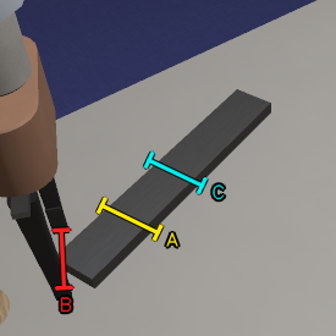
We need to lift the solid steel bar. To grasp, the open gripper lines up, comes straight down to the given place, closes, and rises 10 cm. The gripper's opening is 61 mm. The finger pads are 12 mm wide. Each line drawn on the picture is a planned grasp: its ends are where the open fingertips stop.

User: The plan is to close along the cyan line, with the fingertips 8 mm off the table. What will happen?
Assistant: It's held firmly, and lifts cleanly.
